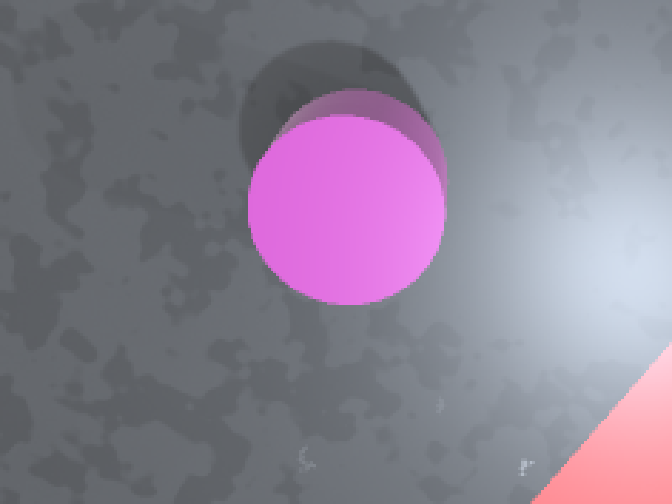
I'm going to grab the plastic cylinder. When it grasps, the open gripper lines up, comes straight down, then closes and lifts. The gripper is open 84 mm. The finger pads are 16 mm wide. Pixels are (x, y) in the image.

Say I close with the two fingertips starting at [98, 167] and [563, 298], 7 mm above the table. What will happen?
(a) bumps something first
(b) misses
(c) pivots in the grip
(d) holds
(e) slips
d
